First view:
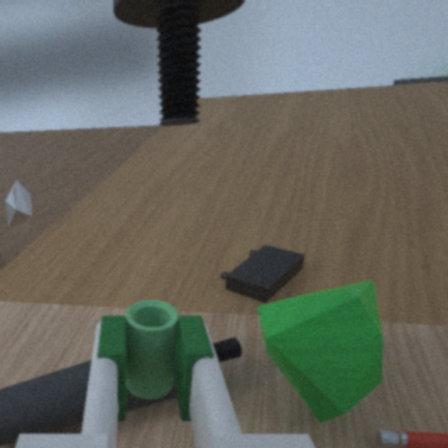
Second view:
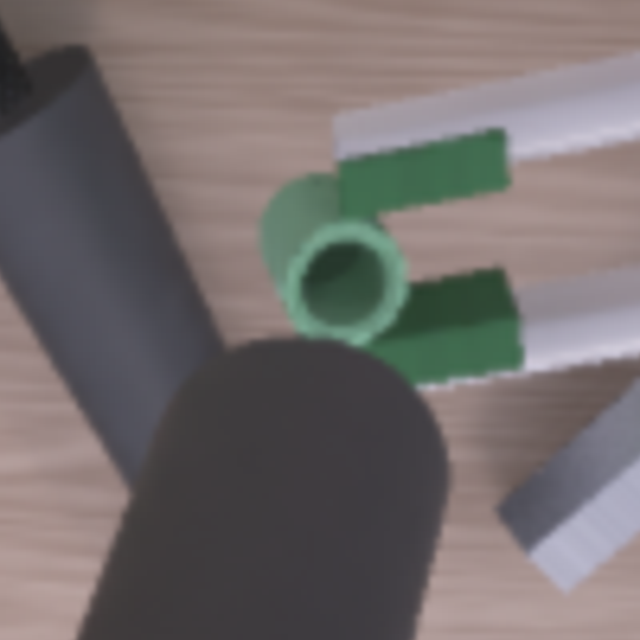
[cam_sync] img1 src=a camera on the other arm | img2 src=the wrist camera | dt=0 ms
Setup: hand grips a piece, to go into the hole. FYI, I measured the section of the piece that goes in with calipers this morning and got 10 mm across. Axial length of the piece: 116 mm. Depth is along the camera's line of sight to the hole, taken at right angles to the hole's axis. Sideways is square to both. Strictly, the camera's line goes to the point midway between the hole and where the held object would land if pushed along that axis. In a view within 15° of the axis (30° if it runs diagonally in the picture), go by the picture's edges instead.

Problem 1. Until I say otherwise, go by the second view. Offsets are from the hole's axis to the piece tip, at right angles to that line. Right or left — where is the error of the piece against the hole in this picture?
Left

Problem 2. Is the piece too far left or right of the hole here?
left

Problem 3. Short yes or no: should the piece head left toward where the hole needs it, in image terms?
No

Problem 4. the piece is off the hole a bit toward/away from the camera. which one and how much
toward, 7.7 mm

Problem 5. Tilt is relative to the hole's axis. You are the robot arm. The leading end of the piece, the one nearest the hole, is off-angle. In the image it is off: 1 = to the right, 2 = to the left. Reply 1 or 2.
1

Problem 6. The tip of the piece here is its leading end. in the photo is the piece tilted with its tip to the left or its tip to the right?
right
